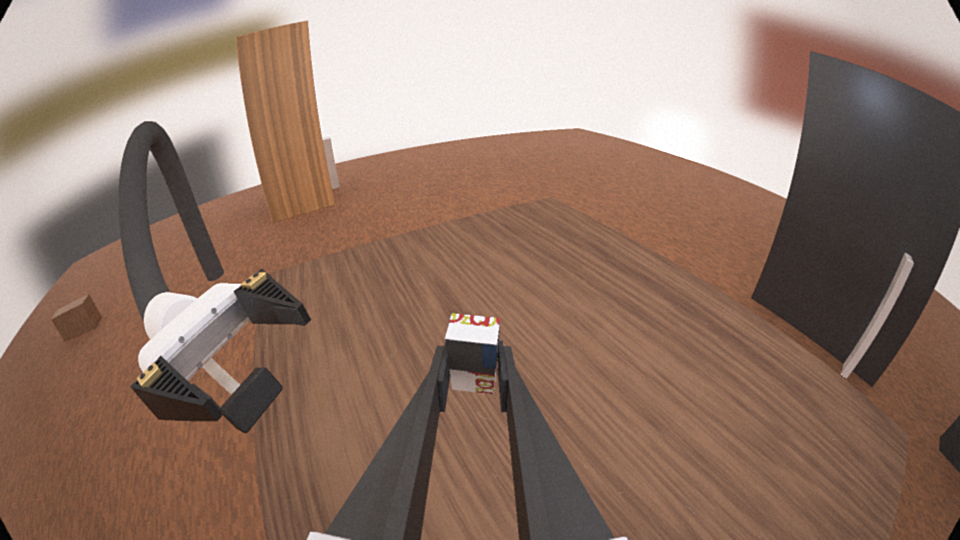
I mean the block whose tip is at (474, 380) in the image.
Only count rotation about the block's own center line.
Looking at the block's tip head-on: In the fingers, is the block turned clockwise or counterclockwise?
counterclockwise
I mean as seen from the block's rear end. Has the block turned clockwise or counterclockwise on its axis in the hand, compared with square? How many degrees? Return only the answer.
clockwise, 7.7 deg
